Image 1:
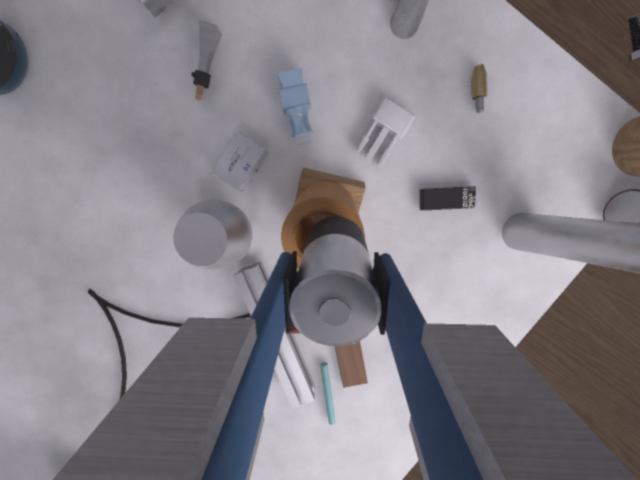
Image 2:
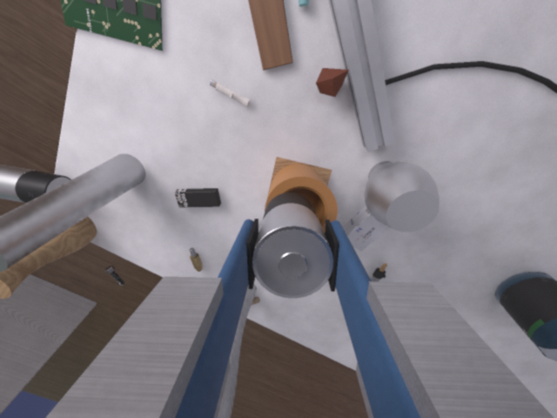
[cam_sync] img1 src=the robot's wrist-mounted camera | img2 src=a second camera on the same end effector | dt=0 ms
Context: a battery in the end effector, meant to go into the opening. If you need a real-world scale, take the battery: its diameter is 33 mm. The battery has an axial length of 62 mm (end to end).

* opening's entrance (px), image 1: (322, 238)
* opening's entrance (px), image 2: (300, 212)
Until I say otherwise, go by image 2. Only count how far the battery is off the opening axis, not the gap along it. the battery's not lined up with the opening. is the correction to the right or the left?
to the right
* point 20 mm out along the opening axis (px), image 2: (302, 223)
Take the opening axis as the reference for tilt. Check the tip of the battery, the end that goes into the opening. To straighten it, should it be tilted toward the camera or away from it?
Toward the camera
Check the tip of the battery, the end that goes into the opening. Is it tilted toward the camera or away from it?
Away from it
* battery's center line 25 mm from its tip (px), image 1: (335, 264)
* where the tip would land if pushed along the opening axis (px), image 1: (335, 238)
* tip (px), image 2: (289, 216)
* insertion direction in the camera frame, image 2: [0.04, -0.32, 0.95]
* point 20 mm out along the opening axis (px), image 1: (321, 251)
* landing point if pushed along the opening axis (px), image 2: (289, 212)
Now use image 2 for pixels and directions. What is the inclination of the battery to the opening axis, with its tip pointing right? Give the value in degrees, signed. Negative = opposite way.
-1
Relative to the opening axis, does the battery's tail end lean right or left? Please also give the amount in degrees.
1 degree right
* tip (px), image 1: (335, 244)
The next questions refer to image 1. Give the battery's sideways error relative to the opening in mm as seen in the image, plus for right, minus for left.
+8 mm
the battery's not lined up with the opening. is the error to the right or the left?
to the right
